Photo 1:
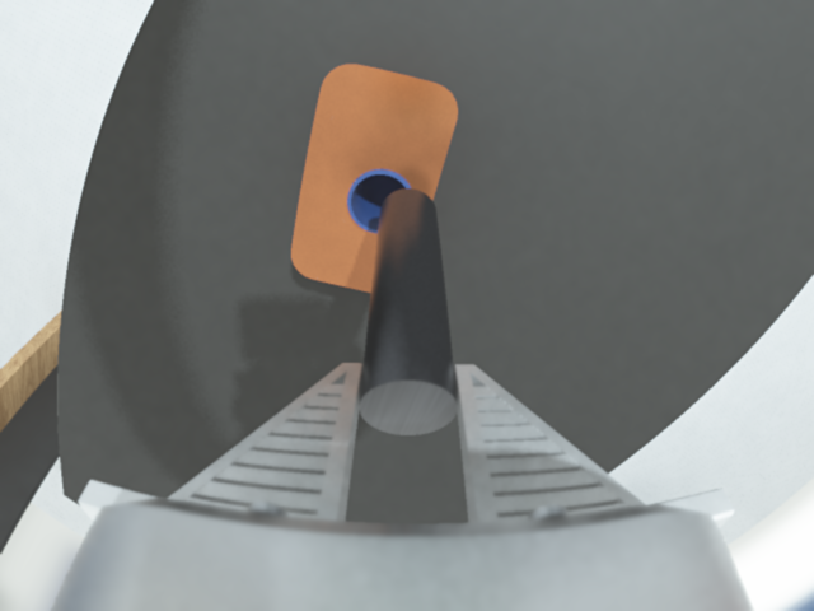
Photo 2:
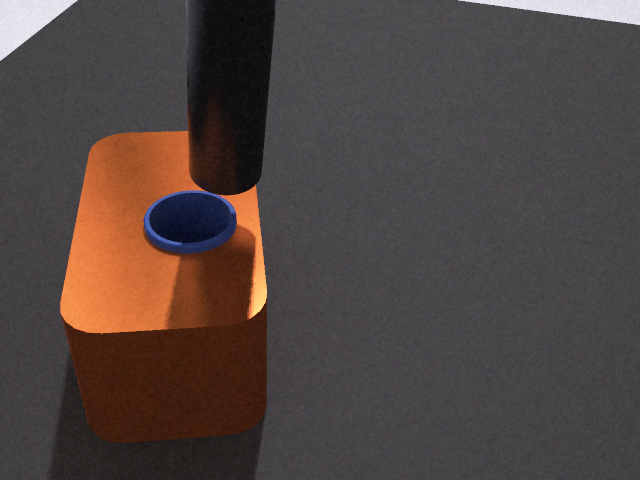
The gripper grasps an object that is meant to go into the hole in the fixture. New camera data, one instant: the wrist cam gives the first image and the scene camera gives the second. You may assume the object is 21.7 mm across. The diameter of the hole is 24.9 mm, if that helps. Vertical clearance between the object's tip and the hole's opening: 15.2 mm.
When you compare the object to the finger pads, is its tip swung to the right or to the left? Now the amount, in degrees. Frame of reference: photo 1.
0°
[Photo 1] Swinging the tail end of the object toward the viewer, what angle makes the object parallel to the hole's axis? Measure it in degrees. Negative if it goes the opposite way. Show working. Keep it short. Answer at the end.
Tip at (408, 213)
50 mm back along its center line: (408, 298)
If it were straight, that would be at (407, 269)
The difference has a component of 29.7 px away from the viewer
At about 3.19 px/mm, that's 29.7 / 3.19 = 9.3 mm
Its tail end leans asin(9.3 / 50) = 11° that way, so its tip points toward the viewer
Answer: 11
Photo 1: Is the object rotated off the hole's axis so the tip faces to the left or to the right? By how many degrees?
left, 2°
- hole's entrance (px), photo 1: (380, 203)
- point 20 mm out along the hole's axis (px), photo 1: (376, 217)
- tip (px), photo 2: (225, 168)
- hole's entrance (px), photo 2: (190, 216)
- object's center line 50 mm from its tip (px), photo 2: (230, 25)
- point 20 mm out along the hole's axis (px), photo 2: (185, 162)
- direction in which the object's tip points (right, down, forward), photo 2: [-0.12, 0.64, 0.76]
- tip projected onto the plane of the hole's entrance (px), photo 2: (227, 209)
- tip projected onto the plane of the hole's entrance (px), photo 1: (408, 202)
